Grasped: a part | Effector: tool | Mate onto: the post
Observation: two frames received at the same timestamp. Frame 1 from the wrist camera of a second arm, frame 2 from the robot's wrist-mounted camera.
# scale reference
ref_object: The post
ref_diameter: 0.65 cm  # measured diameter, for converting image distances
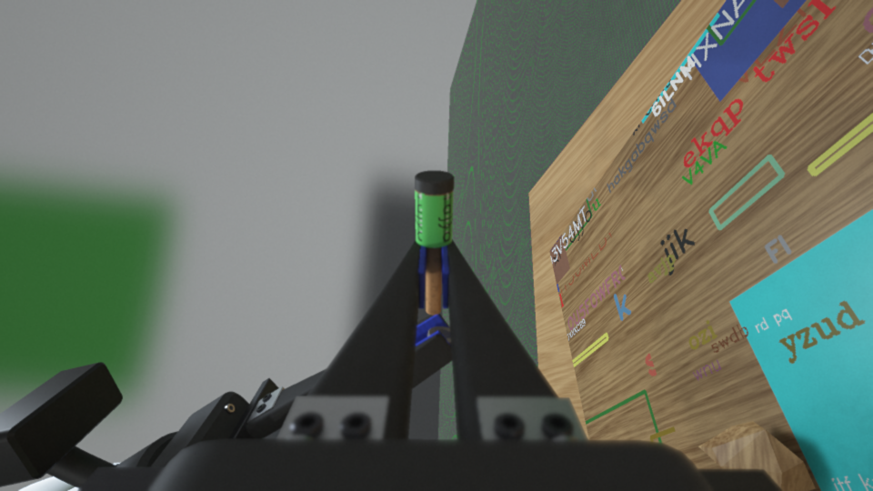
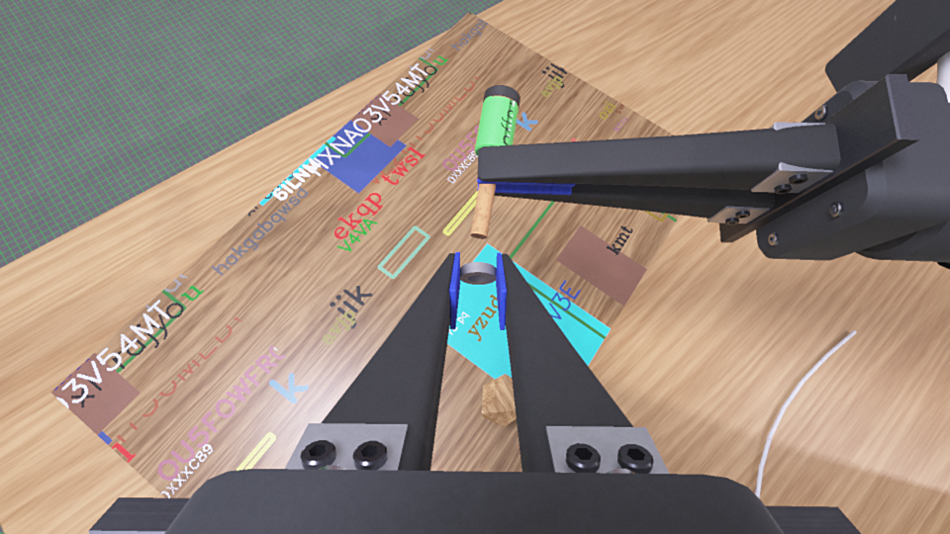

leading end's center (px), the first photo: (443, 333)
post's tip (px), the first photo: (433, 310)
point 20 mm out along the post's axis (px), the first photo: (433, 346)
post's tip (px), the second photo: (478, 236)
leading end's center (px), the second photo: (478, 268)
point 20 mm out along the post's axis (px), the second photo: (470, 288)
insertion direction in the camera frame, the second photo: [0.16, -0.96, 0.23]
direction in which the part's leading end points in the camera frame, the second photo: [0.01, -0.93, 0.38]
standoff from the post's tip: 11.3 mm
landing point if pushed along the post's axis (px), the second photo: (482, 240)
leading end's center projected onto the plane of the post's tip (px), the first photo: (444, 312)
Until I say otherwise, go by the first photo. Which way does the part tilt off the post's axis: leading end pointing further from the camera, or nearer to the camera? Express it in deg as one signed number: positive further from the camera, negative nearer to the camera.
9
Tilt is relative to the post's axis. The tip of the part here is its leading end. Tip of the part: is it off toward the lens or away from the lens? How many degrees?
Away from the lens, 9°
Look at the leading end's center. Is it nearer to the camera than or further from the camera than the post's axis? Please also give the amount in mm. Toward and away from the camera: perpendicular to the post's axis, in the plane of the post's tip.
nearer, 1.5 mm
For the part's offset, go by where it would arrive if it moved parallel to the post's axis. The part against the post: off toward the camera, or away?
toward the camera
